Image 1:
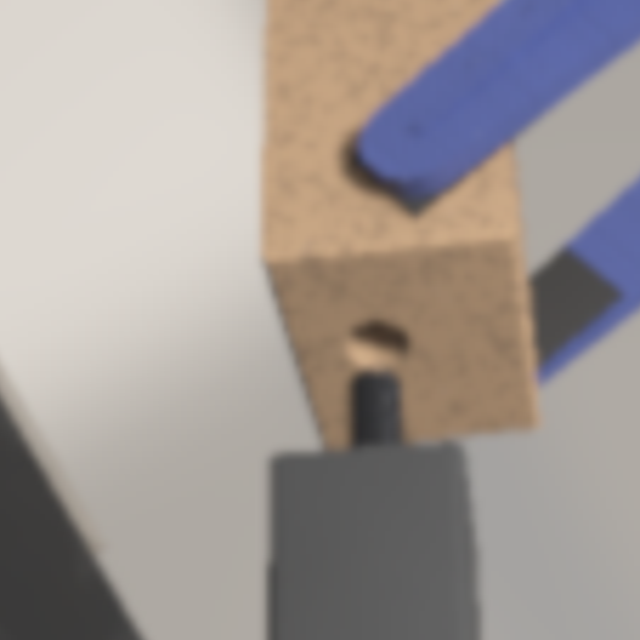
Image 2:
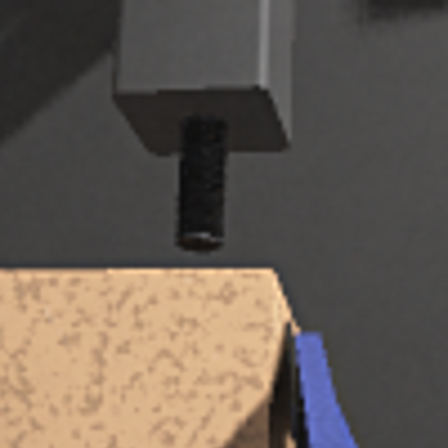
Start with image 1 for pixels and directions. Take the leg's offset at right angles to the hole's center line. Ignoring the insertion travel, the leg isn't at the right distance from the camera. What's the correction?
Move it farther from the camera.

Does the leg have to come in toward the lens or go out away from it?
out

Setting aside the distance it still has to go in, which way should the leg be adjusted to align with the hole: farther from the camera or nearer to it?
Farther
